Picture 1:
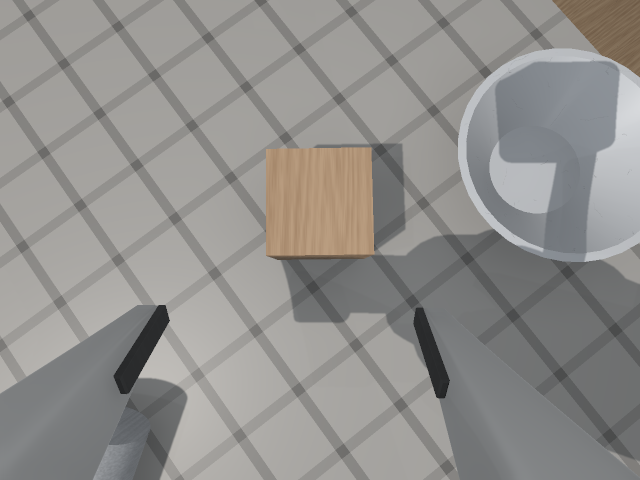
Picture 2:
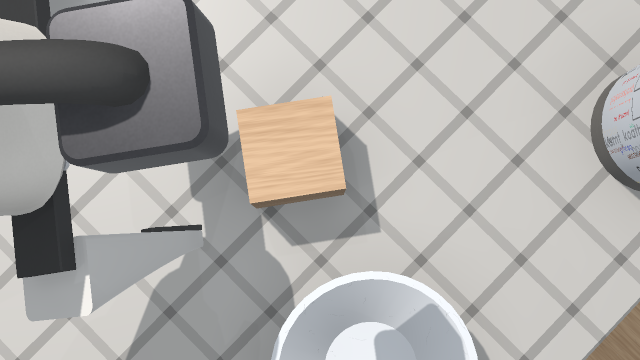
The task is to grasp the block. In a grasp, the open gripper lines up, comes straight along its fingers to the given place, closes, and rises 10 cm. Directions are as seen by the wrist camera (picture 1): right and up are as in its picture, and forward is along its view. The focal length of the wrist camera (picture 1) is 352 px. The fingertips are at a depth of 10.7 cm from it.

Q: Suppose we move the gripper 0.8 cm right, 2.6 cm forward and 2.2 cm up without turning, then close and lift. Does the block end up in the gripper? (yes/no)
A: no
